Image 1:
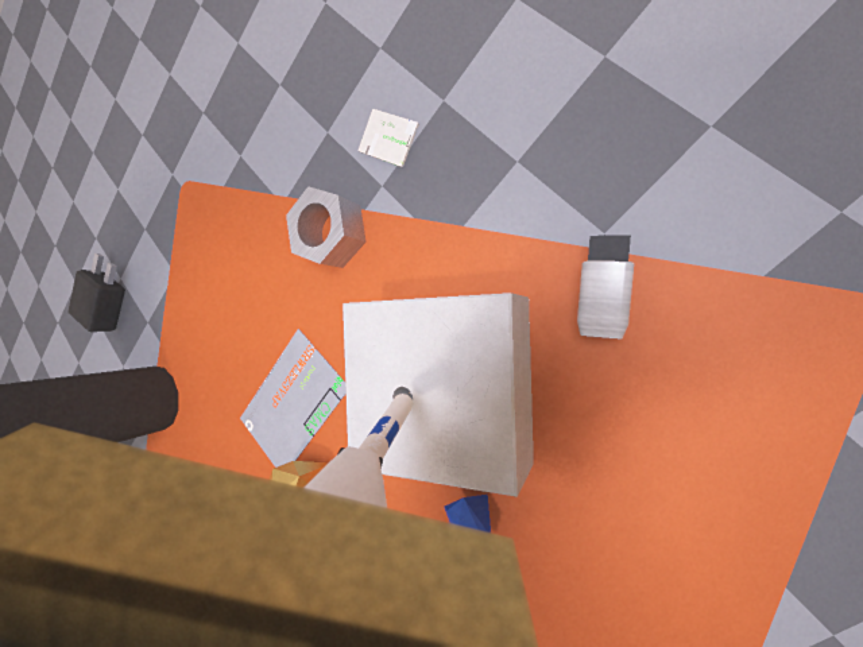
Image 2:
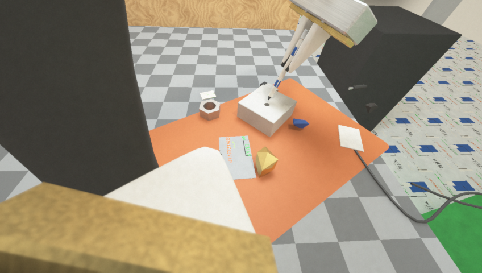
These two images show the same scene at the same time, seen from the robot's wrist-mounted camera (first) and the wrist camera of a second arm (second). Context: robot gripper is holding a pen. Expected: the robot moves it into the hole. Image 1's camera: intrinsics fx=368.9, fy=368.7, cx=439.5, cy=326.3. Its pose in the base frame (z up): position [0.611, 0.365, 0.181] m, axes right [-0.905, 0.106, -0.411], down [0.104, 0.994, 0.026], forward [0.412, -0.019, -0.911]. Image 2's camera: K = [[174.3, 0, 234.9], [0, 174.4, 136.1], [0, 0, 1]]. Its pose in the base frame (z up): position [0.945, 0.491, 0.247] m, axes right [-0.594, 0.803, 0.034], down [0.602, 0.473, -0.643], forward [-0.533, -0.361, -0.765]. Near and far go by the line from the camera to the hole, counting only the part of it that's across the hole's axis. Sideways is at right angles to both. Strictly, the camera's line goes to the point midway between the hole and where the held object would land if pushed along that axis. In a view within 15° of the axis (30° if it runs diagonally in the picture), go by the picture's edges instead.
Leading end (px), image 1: x=409, y=393
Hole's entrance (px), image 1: x=402, y=398
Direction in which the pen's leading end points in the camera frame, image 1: [0.16, -0.20, 0.97]
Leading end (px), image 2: x=267, y=100
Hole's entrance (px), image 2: x=266, y=104
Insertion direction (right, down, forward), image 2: [-0.03, 0.64, 0.77]
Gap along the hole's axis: 4 mm
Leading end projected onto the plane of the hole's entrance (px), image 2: x=267, y=102
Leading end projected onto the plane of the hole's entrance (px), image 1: x=414, y=391
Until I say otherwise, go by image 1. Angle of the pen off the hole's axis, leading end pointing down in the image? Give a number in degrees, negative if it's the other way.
-15
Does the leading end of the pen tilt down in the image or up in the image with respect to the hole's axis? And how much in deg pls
15° up
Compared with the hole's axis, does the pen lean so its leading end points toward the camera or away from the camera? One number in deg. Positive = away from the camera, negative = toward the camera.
10
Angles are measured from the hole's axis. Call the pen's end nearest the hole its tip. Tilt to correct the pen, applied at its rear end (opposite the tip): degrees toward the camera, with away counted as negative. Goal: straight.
-10°
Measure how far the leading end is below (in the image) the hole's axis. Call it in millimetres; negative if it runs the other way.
-1
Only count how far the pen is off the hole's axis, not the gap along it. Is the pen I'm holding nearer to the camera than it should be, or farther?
It's nearer than it should be.
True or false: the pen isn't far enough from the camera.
True
